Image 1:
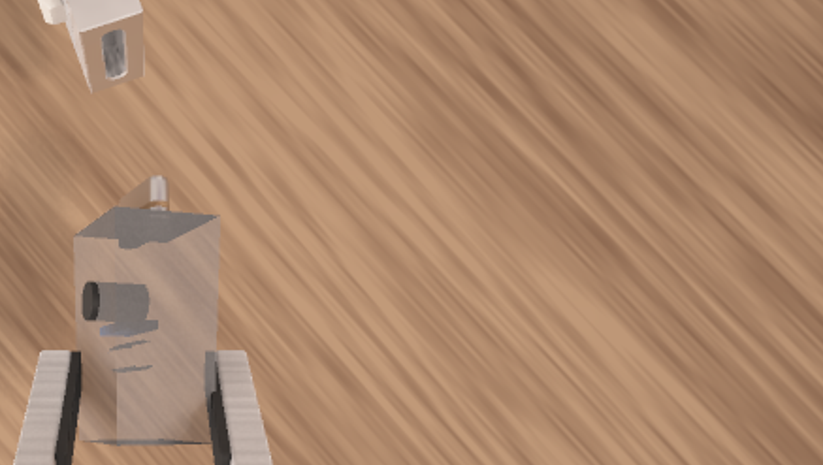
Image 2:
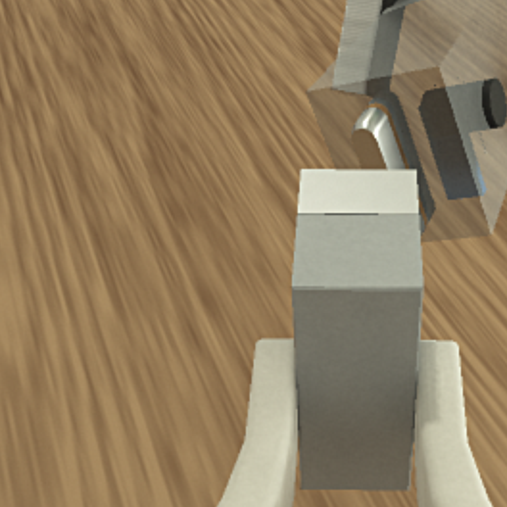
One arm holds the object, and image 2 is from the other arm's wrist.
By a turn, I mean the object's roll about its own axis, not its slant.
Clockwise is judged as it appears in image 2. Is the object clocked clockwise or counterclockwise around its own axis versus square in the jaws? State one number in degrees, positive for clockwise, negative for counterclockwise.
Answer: -20.3
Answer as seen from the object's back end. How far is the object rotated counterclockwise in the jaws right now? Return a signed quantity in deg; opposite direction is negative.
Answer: -20.3
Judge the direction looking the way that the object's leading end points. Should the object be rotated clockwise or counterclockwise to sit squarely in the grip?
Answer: Counterclockwise
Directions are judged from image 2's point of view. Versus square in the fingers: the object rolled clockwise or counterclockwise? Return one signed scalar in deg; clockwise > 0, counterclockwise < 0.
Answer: -20.3
